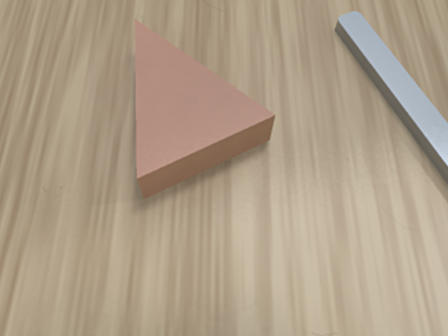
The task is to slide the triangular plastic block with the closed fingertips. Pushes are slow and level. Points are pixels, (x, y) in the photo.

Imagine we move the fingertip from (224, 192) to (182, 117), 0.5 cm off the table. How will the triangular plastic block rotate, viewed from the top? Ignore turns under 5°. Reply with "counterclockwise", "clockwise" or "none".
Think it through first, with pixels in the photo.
In the photo, it goes mostly up.
The center of mass is at (182, 111). Projected to the push's height, it's at (183, 119).
The push's line passes through the center of mass.
Pushing up, through the center of mass, slides it with almost no turn.
Answer: none
